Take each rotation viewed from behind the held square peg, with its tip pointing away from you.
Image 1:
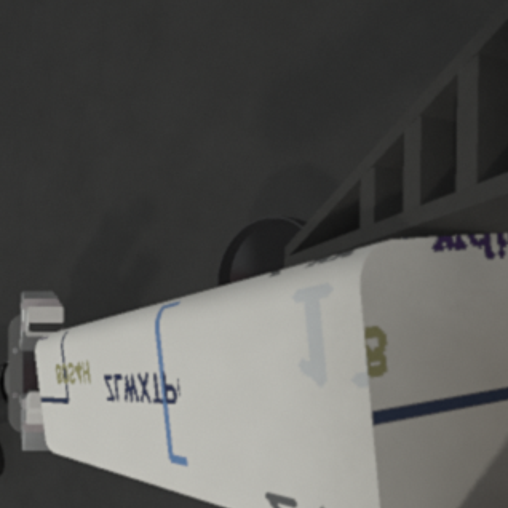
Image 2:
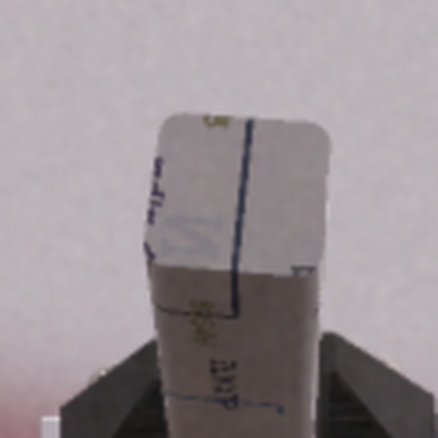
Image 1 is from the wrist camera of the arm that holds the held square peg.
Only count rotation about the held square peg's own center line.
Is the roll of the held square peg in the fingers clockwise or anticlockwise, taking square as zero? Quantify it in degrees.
7° anticlockwise
